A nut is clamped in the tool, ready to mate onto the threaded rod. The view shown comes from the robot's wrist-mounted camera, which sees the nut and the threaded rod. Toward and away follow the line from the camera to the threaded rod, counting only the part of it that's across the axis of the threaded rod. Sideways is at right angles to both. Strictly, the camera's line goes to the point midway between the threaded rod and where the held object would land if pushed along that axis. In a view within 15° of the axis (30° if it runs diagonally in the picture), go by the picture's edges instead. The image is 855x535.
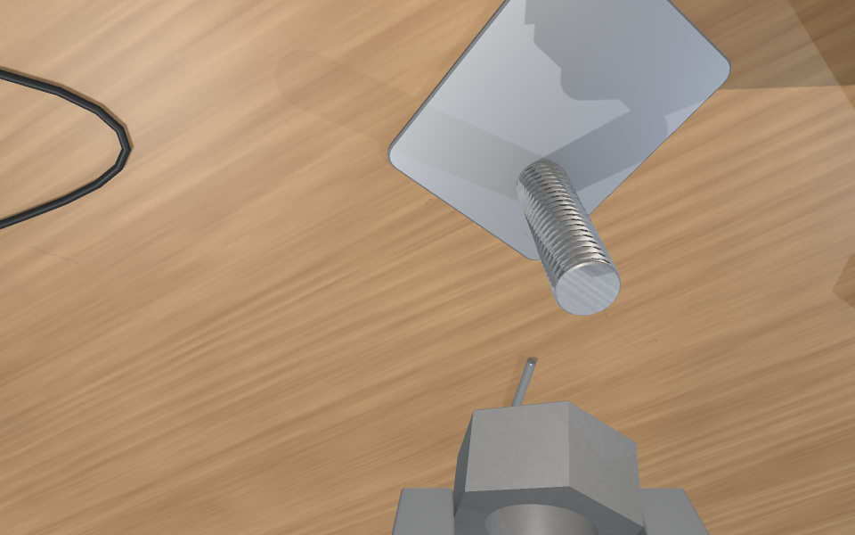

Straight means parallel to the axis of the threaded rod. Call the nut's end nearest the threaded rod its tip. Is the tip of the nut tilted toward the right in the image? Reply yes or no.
yes
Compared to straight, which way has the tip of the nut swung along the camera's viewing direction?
Toward the camera
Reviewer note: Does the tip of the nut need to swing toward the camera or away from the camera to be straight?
The tip needs to swing 7° away from the camera.
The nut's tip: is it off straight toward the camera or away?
Toward, by 7°.
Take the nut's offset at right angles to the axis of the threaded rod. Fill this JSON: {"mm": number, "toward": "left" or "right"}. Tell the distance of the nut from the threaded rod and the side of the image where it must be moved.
{"mm": 18, "toward": "right"}
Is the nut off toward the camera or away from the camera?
toward the camera
